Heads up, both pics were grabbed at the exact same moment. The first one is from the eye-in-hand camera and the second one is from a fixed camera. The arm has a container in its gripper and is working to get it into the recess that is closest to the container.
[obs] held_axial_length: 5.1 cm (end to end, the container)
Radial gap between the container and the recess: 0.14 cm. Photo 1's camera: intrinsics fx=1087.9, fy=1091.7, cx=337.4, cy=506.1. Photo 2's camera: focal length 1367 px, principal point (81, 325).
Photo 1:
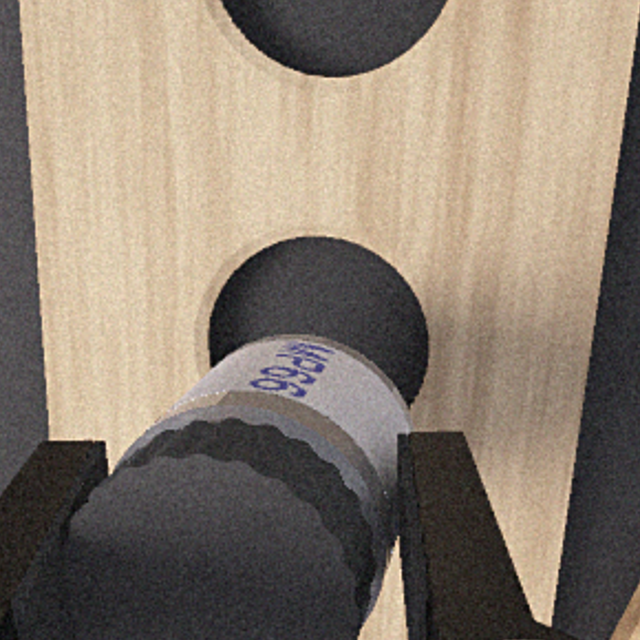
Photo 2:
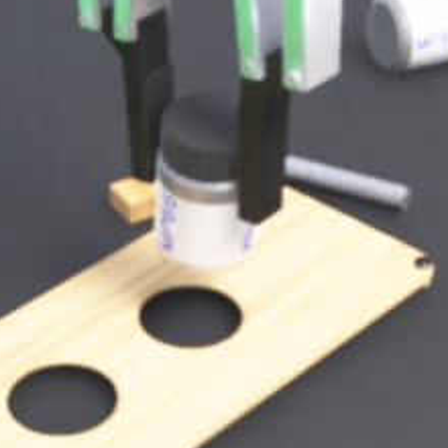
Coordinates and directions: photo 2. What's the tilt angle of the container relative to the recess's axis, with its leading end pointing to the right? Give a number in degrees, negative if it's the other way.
-2
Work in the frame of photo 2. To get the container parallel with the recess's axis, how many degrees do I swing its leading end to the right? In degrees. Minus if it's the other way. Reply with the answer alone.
2
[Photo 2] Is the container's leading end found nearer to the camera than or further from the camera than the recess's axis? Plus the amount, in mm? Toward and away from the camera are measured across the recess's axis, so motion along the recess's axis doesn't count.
5 mm further
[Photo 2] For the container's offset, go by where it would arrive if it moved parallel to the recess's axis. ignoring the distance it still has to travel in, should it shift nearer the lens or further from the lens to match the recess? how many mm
nearer the lens, 5 mm
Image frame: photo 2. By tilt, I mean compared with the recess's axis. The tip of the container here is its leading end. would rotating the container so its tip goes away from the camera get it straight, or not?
no
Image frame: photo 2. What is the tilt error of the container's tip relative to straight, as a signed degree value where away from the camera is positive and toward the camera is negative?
+5°
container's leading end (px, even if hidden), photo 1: (303, 445)
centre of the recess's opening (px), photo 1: (316, 351)
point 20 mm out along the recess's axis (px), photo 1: (304, 390)
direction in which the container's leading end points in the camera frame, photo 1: [0.17, -0.37, 0.92]
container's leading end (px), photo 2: (204, 245)
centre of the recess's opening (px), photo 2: (190, 312)
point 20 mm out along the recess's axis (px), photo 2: (190, 265)
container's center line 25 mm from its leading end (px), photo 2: (208, 186)
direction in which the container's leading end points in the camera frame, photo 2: [0.01, 0.72, 0.70]
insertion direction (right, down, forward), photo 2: [0.04, 0.78, 0.62]
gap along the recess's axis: 24 mm
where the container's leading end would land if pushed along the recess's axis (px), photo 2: (203, 303)
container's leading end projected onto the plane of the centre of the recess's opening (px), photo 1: (318, 392)
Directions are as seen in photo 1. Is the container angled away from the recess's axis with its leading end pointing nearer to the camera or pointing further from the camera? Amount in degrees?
1° further
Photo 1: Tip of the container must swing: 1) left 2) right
1
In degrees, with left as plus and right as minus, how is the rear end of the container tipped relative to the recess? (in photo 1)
+6°
